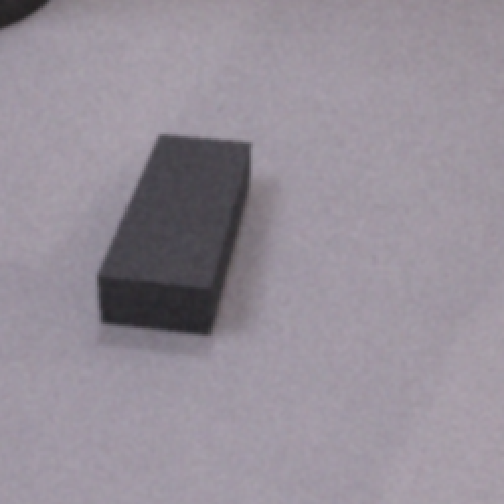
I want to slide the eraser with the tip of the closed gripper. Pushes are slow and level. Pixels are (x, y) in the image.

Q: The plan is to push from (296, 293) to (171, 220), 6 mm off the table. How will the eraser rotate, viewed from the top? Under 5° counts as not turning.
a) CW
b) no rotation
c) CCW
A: a
